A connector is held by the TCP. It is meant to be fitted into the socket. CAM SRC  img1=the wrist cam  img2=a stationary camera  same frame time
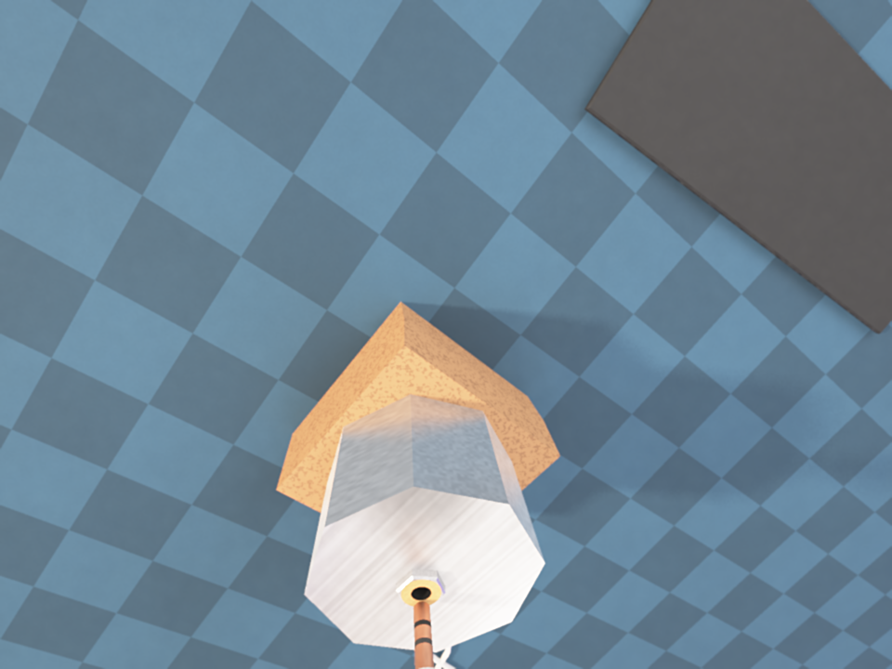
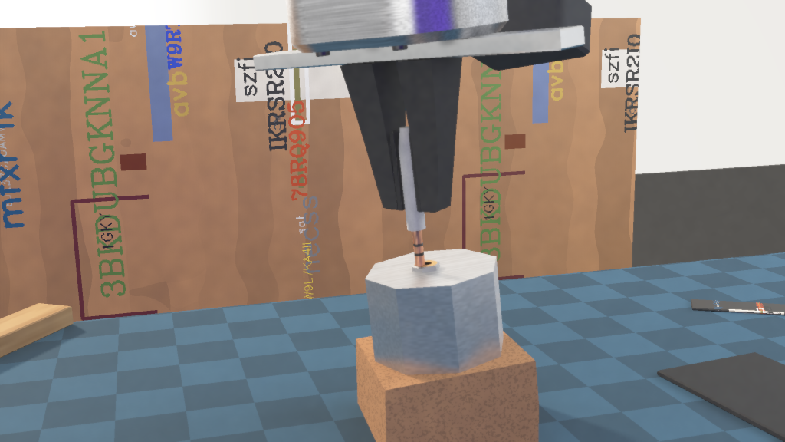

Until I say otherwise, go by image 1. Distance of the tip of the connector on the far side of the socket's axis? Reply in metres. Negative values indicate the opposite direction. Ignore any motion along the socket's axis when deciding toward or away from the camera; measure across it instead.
0.0034
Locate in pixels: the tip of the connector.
(421, 605)
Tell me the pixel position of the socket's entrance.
(421, 593)
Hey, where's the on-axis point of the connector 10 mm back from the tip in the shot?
(424, 655)
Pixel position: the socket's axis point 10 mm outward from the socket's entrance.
(423, 643)
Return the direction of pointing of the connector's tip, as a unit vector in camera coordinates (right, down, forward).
[-0.10, -0.42, 0.90]
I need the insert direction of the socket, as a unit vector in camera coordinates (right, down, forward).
[-0.09, -0.42, 0.90]
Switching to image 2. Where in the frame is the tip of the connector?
(420, 265)
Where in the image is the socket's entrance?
(425, 263)
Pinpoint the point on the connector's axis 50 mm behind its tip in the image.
(406, 129)
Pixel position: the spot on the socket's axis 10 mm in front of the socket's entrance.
(423, 237)
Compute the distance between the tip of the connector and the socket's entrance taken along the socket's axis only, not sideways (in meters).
0.0002 m
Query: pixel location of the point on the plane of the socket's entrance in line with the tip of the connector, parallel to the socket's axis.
(420, 266)
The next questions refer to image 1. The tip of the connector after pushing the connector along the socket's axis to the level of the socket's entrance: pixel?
(421, 604)
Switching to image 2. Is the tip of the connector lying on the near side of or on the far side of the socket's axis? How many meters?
Near side, 0.0028 m
